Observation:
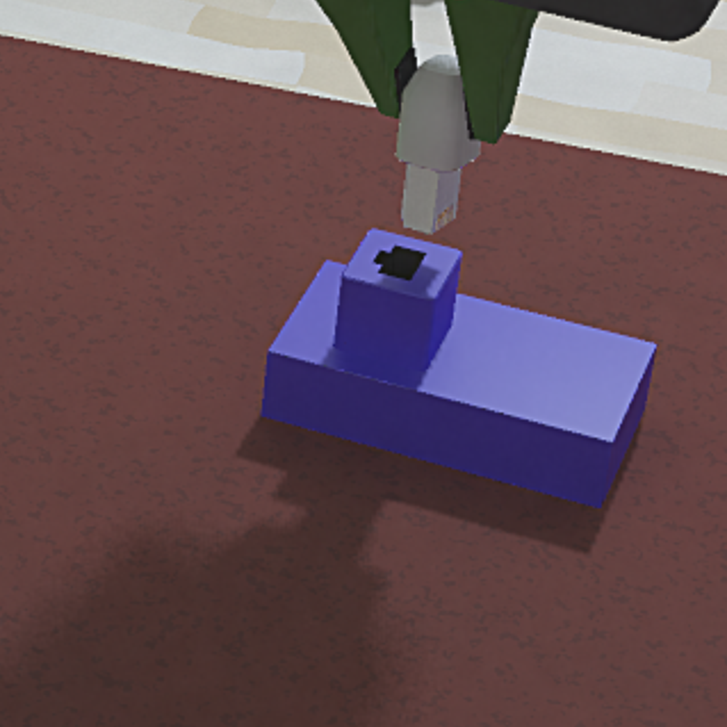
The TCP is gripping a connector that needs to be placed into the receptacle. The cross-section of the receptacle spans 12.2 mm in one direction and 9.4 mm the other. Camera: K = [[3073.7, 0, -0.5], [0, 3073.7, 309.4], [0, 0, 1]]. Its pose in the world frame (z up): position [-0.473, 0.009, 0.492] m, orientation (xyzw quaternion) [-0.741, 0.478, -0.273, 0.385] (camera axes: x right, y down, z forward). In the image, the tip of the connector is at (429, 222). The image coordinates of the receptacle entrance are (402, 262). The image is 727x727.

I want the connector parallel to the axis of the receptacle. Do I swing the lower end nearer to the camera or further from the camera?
Further
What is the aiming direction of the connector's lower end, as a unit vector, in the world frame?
[-0.15, -0.05, -0.99]
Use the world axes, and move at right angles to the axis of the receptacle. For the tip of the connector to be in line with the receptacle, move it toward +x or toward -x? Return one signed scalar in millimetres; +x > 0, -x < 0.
-3.5
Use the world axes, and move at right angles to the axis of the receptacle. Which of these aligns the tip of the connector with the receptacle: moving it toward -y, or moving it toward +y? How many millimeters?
+y, 3.8 mm
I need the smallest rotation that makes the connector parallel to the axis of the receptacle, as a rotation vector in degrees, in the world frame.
[3, -9, 0]
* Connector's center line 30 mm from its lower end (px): (445, 88)
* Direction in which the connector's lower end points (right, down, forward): [-0.05, 0.91, 0.42]
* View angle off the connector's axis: 68°
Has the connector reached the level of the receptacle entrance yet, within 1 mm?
No
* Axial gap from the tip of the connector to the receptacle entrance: 9.0 mm
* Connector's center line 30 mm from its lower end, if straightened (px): (445, 98)
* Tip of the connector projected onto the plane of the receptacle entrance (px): (424, 259)
